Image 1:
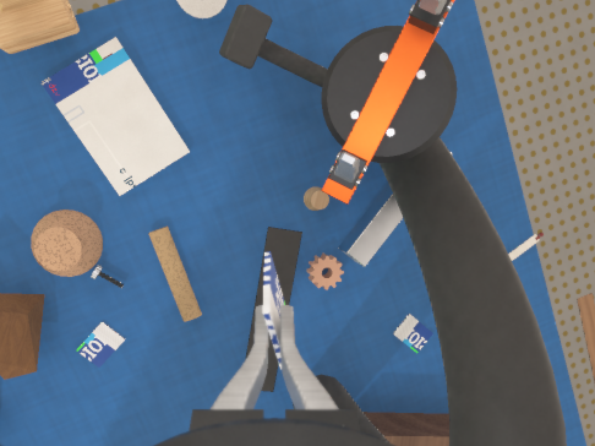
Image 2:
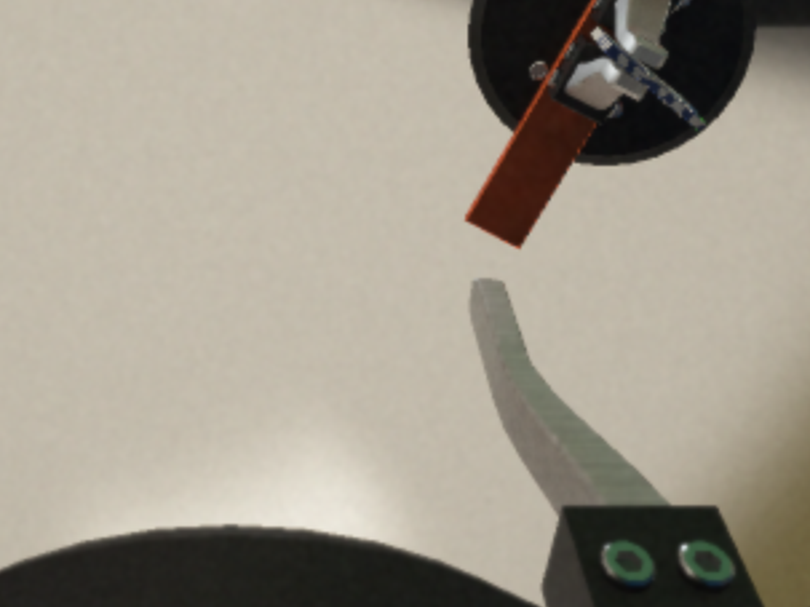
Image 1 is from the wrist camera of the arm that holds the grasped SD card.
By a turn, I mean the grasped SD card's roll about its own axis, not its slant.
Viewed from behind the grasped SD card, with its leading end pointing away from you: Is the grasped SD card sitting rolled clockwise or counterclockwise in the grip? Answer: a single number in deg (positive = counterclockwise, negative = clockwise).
13

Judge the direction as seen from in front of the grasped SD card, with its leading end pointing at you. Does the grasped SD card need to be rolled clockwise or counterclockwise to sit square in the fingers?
Counterclockwise

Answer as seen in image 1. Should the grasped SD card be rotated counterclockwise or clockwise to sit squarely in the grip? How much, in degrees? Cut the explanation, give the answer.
Clockwise, 13°

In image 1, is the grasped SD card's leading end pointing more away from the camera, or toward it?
Away
